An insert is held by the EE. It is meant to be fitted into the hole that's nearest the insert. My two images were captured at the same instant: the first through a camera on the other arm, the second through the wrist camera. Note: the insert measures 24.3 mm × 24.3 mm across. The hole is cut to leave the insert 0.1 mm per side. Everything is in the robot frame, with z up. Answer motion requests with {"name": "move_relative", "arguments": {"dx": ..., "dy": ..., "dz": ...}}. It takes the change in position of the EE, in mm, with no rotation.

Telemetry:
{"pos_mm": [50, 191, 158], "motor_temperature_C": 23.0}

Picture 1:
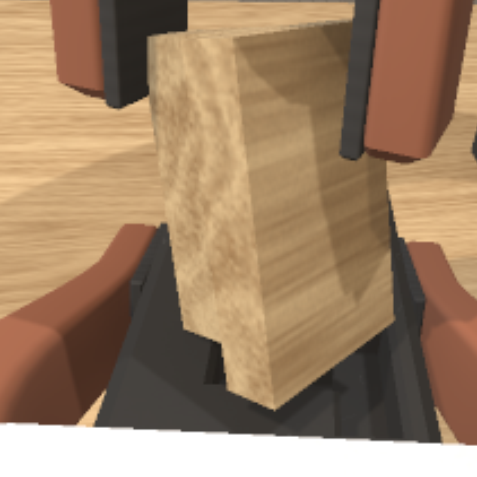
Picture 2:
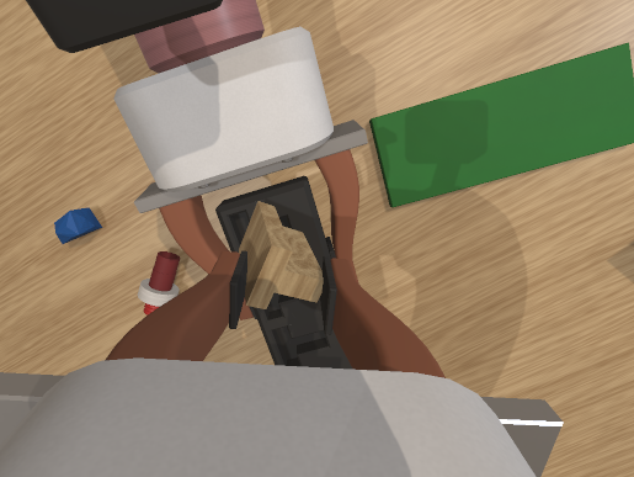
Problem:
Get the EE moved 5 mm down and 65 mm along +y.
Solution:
{"name": "move_relative", "arguments": {"dx": 0, "dy": 65, "dz": -5}}
